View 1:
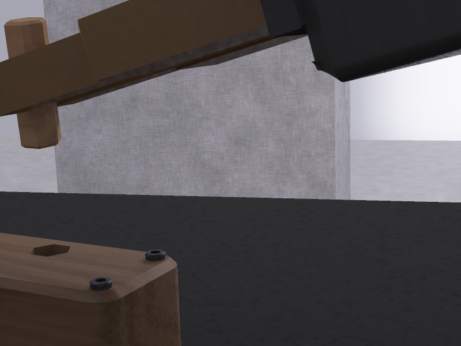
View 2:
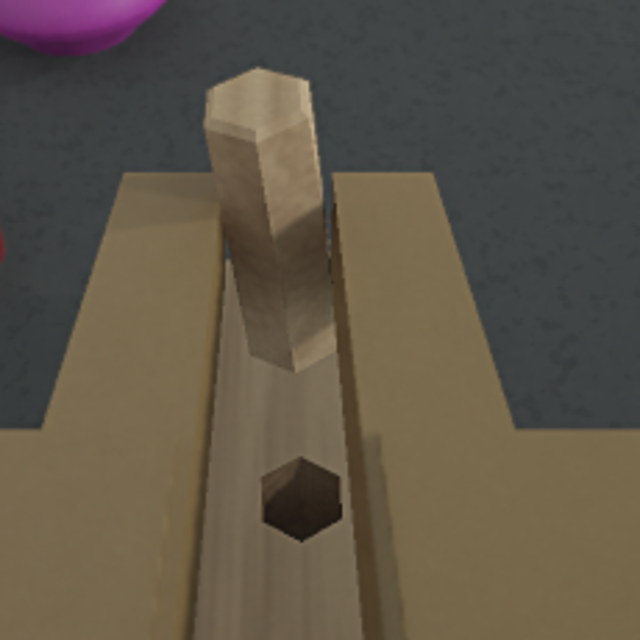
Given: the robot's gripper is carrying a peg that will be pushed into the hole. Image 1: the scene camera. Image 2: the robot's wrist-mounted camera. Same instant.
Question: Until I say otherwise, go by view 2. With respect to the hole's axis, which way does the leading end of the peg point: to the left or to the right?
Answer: Right
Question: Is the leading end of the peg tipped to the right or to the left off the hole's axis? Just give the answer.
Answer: Right
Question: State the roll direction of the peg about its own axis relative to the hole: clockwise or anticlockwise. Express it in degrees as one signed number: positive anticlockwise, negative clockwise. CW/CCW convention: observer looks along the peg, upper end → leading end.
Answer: 0
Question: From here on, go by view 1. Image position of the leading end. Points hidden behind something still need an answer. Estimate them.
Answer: [41, 144]
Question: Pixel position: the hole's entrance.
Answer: [50, 250]
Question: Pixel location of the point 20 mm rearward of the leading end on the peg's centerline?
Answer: [31, 67]
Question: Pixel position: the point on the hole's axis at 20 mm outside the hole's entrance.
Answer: [44, 176]
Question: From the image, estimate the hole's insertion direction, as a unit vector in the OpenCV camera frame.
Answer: [0.03, 0.98, 0.21]
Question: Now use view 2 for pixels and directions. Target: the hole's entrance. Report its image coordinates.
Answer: [300, 497]
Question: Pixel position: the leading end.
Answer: [295, 335]
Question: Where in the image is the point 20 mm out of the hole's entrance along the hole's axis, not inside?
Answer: [297, 388]
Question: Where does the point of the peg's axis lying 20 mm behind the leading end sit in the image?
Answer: [272, 195]
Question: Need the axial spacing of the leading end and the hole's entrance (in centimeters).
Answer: 2.8
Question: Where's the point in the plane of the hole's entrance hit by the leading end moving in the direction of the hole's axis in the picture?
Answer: [300, 497]
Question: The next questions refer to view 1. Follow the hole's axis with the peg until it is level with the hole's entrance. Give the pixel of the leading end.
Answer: [50, 250]
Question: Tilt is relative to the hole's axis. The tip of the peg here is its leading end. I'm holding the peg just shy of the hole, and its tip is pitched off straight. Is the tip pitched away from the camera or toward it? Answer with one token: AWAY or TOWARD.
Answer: AWAY
